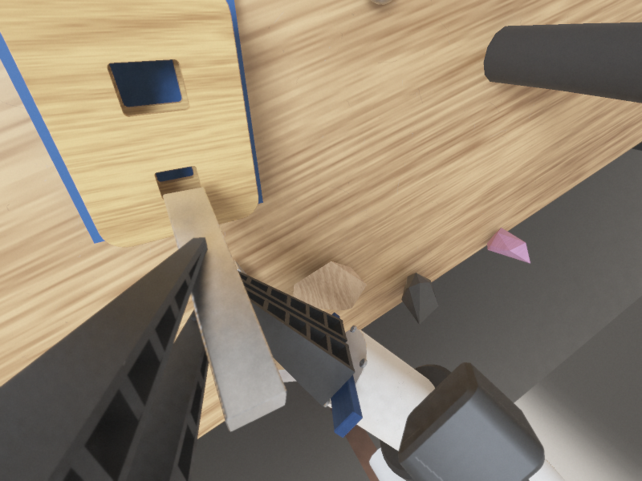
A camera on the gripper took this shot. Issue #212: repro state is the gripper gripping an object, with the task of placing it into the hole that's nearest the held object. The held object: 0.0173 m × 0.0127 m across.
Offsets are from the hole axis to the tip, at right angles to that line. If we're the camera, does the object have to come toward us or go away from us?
toward us

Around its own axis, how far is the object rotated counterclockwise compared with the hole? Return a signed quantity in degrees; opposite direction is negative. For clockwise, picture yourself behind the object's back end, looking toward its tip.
-1

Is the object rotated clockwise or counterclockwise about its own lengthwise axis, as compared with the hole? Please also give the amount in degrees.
Clockwise, 1°

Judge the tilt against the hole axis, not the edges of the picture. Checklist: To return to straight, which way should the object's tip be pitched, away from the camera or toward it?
The tip should be pitched 16° away from the camera.

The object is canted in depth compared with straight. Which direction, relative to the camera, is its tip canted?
Toward the camera

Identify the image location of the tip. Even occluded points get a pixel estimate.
[186, 201]

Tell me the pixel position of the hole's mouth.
[179, 182]

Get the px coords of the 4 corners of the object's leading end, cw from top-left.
[162, 194], [203, 186], [207, 207], [169, 215]

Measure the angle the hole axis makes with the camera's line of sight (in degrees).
20°

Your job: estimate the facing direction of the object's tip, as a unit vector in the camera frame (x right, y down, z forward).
[-0.45, -0.69, 0.57]

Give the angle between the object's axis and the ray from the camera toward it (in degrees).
39°

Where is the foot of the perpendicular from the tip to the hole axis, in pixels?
[181, 189]

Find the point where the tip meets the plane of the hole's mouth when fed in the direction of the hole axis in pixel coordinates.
[183, 194]

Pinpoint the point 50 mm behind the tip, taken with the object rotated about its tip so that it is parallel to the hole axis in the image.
[208, 257]
